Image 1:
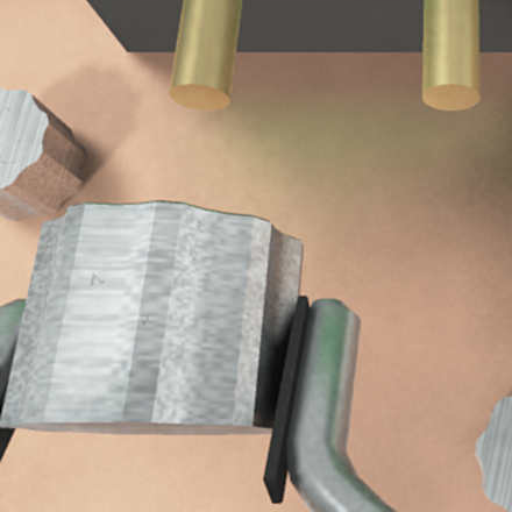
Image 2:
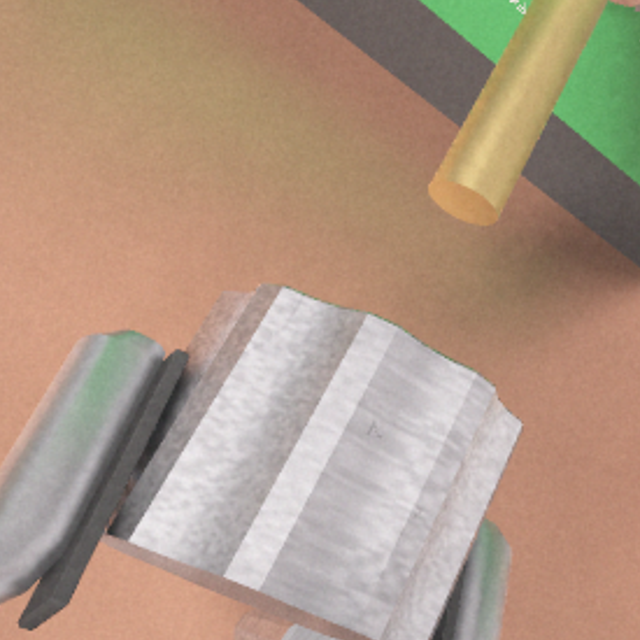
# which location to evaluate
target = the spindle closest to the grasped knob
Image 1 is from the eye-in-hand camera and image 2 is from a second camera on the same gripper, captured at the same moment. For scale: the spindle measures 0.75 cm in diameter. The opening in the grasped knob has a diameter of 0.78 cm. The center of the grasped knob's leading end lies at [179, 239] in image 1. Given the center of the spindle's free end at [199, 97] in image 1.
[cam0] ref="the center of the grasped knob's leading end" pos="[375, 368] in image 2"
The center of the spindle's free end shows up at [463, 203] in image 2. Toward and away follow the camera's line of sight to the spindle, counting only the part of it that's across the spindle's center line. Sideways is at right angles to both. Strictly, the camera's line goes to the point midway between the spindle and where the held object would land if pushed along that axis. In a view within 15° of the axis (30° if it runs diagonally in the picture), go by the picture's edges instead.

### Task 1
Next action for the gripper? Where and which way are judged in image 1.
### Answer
It's lined up and straight, so push it straight on.
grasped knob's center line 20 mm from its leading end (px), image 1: [155, 415]
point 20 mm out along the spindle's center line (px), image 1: [178, 248]
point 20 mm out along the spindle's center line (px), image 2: [369, 379]
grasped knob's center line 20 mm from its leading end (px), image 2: [262, 581]
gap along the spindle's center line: 18.9 mm
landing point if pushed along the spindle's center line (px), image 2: [463, 203]
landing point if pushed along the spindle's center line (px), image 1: [199, 97]

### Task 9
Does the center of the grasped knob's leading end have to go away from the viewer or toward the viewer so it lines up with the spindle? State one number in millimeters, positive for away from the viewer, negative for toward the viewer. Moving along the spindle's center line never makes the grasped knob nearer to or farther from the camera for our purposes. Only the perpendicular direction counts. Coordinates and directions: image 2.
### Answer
0.0
